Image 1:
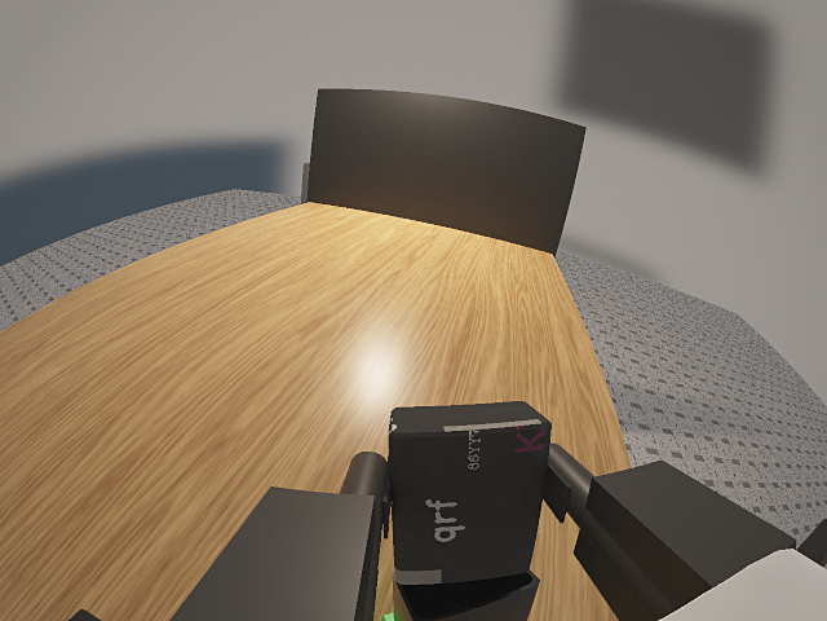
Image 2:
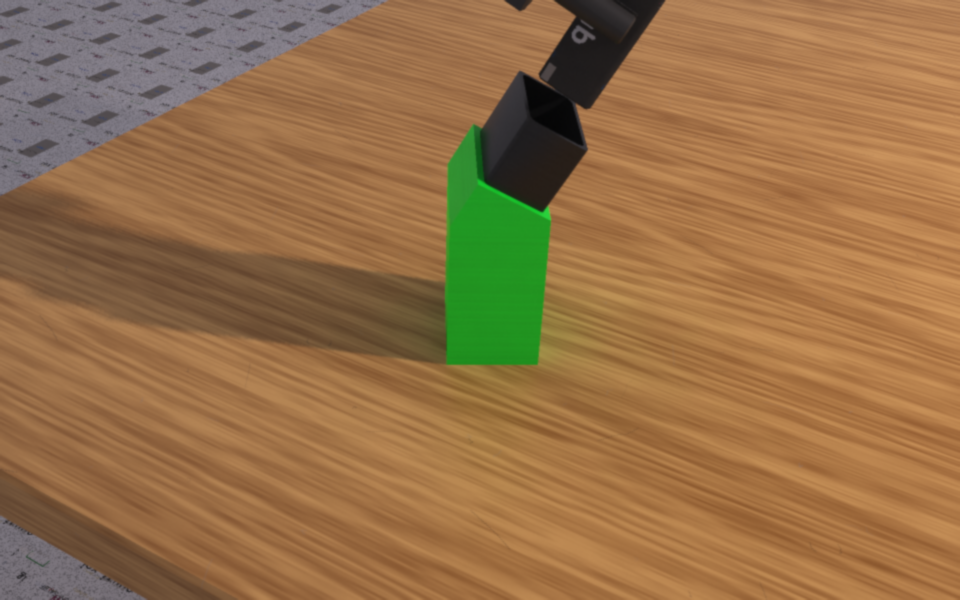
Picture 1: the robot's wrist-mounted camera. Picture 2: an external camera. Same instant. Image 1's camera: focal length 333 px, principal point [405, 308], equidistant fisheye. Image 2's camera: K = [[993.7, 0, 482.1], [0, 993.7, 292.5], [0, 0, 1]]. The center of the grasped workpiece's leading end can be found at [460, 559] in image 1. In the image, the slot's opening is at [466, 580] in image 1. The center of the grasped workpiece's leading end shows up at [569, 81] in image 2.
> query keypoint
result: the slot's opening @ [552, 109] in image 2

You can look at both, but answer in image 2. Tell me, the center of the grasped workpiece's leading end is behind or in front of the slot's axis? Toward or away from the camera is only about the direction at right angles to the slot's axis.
behind
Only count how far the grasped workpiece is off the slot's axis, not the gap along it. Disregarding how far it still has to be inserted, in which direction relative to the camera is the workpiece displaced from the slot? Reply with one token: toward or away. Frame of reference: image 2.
away
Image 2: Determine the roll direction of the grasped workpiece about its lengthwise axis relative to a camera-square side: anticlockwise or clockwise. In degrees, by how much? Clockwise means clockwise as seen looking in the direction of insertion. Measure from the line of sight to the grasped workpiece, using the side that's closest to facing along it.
anticlockwise, 2°
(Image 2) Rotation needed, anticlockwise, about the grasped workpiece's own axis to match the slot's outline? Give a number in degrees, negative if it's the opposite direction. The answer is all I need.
+17
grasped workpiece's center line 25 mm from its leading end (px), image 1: [464, 501]
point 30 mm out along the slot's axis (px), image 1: [473, 517]
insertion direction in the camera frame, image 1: [0.00, 1.00, 0.00]
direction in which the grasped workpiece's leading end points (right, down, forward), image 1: [0.02, 1.00, 0.00]
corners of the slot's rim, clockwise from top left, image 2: [522, 72], [571, 100], [584, 148], [530, 119]
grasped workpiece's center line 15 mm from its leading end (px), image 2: [590, 49]
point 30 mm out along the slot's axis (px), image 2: [595, 46]
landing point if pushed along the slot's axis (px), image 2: [552, 106]
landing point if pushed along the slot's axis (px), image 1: [457, 582]
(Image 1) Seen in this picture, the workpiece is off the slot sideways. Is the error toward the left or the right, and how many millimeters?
Toward the left, 3 mm
